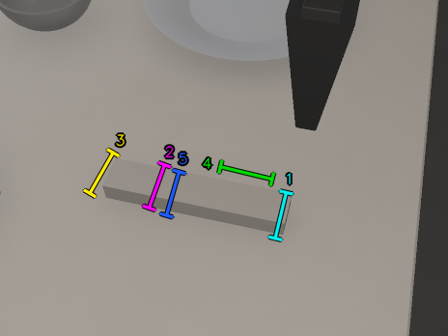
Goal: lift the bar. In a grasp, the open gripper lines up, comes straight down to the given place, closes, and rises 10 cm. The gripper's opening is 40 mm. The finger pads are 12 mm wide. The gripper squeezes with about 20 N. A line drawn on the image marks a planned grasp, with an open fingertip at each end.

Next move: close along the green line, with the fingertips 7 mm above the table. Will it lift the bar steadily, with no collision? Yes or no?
No
